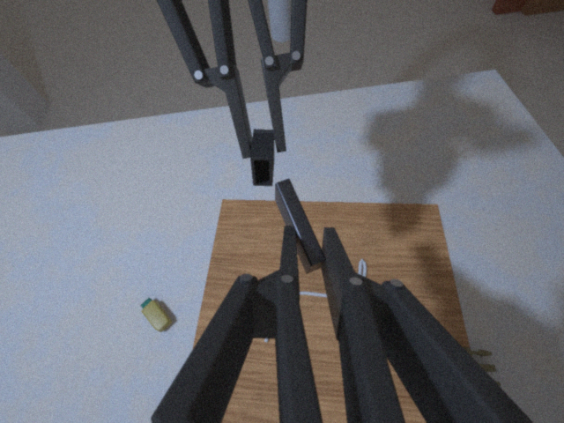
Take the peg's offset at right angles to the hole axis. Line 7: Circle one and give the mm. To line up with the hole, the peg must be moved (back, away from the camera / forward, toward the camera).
Back, away from the camera, 4 mm

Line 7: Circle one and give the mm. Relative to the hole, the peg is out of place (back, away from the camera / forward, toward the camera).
Forward, toward the camera, 4 mm

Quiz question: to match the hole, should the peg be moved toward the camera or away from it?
Away from it

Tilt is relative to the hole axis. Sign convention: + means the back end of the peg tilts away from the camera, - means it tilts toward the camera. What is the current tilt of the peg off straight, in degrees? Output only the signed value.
+8

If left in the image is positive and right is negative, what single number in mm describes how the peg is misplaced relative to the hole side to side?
-13 mm

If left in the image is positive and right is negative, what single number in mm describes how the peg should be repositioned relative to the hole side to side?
+13 mm

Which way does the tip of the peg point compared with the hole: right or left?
Left

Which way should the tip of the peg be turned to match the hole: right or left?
Right
